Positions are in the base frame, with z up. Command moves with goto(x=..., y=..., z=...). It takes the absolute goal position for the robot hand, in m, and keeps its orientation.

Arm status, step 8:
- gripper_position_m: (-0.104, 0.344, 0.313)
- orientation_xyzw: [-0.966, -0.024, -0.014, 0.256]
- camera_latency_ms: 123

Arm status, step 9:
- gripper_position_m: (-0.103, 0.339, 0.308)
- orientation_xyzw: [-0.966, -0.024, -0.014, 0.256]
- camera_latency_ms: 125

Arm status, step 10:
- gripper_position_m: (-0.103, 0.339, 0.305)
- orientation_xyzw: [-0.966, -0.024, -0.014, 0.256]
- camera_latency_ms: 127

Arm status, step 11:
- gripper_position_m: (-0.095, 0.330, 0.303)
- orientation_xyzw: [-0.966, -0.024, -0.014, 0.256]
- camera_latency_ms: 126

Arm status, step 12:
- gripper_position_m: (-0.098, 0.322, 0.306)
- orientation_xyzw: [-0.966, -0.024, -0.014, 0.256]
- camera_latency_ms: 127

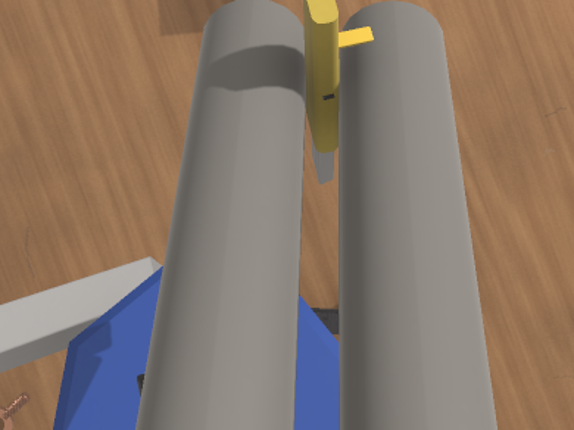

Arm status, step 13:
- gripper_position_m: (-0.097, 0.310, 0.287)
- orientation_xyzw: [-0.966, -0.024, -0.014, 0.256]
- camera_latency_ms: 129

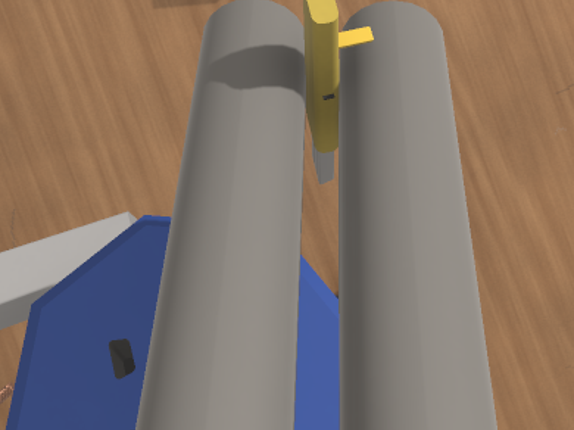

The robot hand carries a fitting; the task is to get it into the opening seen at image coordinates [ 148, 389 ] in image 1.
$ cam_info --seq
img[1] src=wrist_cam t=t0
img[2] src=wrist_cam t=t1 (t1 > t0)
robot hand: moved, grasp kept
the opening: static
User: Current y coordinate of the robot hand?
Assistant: 0.310 m
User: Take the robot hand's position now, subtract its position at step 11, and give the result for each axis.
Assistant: (-0.002, -0.020, -0.016)
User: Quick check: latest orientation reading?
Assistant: [-0.966, -0.024, -0.014, 0.256]
